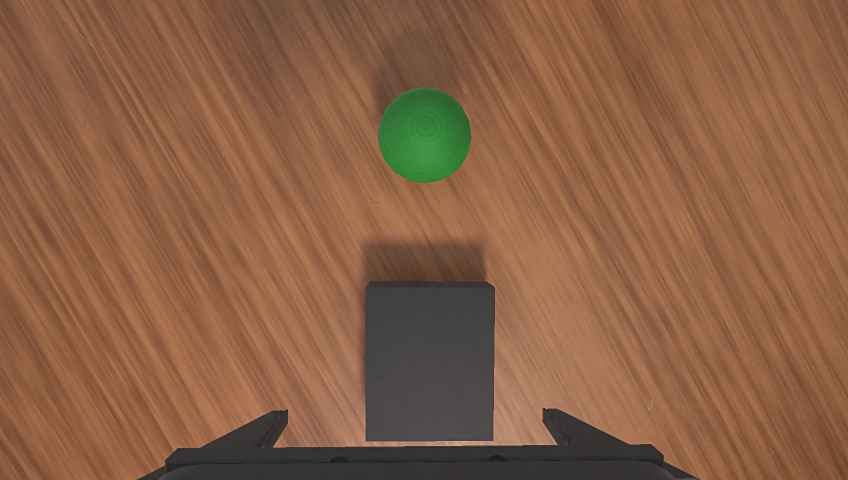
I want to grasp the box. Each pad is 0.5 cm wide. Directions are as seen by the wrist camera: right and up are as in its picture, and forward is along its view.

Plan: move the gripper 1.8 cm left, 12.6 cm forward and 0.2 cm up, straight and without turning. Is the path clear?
No
